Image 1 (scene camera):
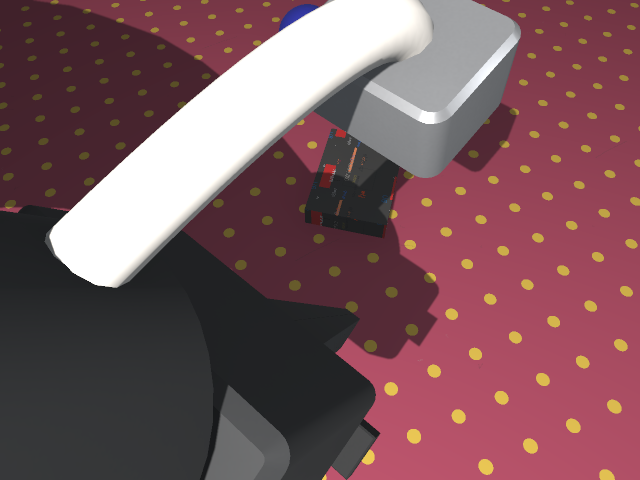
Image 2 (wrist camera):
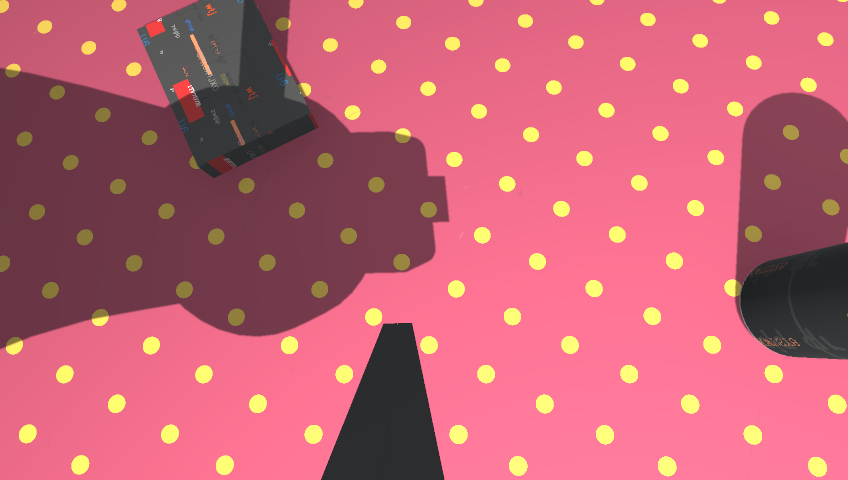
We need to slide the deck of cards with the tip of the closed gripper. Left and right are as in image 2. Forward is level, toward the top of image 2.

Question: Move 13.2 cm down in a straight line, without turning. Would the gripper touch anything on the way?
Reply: Yes.
